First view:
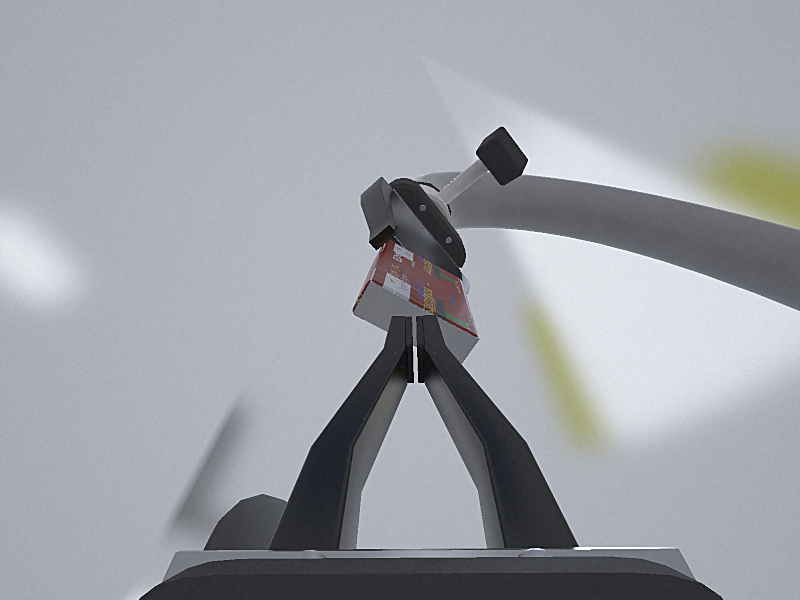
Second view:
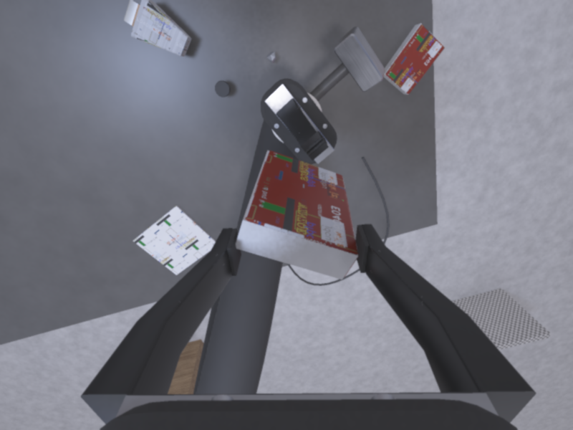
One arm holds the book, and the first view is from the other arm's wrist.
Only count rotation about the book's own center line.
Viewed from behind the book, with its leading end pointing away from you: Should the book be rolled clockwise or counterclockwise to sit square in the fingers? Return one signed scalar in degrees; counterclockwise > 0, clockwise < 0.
21.0

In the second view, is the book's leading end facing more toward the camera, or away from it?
Away

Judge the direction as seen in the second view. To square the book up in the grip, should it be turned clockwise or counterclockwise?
Counterclockwise
